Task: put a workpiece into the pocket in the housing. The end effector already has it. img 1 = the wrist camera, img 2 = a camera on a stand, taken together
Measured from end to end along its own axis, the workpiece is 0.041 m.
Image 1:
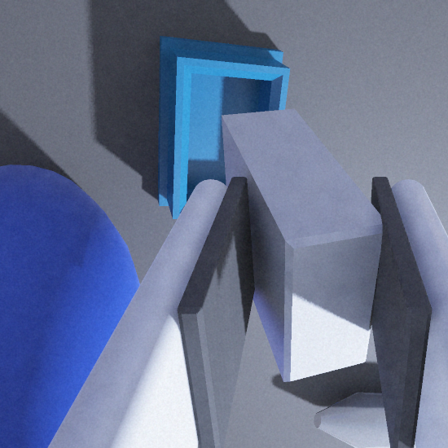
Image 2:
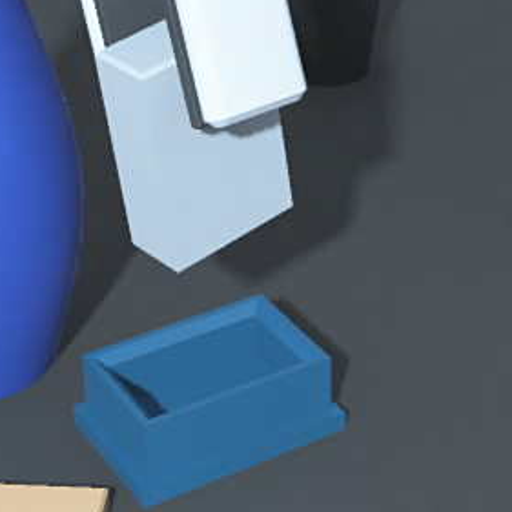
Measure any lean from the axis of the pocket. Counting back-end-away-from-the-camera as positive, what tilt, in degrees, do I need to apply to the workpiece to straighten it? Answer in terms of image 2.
3 degrees
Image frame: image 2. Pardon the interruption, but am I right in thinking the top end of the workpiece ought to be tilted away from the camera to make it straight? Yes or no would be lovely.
Yes
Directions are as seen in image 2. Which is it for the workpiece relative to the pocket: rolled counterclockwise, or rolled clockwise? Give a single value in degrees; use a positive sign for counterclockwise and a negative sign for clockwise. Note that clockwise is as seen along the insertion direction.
+9
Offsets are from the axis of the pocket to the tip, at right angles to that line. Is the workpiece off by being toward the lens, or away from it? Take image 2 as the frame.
Away from the lens, 2 mm.
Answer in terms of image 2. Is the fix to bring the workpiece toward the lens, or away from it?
Toward the lens, 2 mm.
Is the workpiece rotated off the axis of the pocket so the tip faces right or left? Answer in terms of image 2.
right
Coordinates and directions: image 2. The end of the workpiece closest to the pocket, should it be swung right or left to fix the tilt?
It should be swung left.
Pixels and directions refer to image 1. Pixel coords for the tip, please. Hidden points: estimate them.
[259, 174]
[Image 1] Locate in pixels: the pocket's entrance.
[229, 145]
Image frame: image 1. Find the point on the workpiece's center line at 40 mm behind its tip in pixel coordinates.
[329, 306]
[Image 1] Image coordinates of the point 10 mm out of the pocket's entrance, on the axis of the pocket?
[239, 159]
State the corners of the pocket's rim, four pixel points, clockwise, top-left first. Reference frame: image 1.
[192, 75], [274, 82], [260, 205], [187, 206]
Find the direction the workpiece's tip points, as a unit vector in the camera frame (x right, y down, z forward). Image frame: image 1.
[-0.34, -0.57, 0.75]
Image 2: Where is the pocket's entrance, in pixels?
[206, 356]
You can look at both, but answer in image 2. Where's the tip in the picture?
[213, 228]
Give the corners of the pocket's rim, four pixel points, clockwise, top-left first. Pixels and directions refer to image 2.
[107, 358], [254, 307], [304, 354], [153, 410]
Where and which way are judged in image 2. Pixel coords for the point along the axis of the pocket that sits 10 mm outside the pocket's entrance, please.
[204, 312]
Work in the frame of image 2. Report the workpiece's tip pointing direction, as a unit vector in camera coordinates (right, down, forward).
[0.11, 0.85, 0.51]
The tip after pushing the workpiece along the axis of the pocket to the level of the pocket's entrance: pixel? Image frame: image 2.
[219, 350]
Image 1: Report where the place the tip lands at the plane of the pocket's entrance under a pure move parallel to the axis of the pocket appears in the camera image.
[229, 134]
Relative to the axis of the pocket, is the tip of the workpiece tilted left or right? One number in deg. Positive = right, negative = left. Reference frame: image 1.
+1
